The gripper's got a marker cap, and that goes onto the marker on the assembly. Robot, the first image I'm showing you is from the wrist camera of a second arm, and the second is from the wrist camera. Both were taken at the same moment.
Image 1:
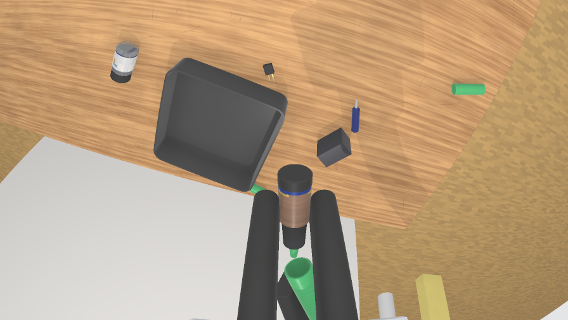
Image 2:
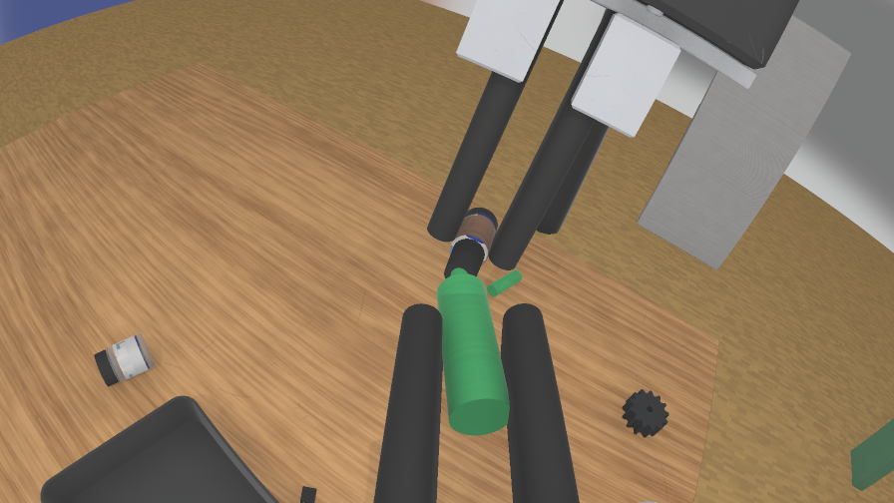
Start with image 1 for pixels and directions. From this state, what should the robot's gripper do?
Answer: Tilt the marker cap's tail end 18° left, pivoting on its leading end. Shift the marker cap 2.2 mm left and 4.7 mm to the far side. Then guide it straight on.
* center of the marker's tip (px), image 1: (293, 255)
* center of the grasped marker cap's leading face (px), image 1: (297, 267)
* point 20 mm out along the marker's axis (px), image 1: (293, 278)
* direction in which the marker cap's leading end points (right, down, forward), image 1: [-0.31, -0.84, -0.44]
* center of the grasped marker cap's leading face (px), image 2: (461, 292)
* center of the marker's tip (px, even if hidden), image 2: (452, 292)
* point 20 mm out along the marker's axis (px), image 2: (437, 331)
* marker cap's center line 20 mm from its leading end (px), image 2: (468, 338)
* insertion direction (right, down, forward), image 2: [0.22, -0.48, 0.85]
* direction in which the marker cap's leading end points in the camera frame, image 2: [-0.09, -0.56, 0.82]
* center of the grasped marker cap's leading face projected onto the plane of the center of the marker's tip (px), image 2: (464, 284)
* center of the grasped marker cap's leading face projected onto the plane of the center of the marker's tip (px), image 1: (298, 262)
